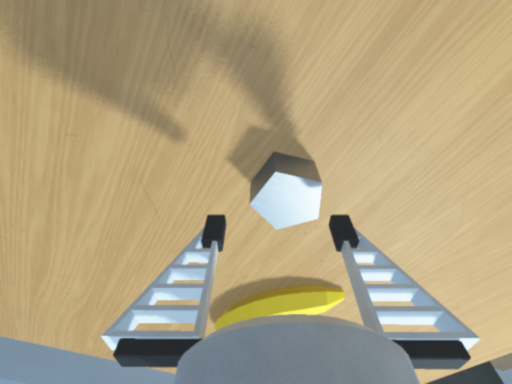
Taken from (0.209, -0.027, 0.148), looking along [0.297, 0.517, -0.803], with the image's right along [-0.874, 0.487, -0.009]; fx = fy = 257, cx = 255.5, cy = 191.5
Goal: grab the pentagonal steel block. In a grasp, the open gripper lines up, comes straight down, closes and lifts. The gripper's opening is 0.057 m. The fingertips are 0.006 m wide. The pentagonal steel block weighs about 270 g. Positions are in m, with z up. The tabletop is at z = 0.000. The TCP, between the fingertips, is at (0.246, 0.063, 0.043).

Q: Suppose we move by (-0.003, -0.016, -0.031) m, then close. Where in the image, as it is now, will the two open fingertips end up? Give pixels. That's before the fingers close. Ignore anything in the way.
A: (221, 166) and (314, 166)

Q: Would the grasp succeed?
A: No.
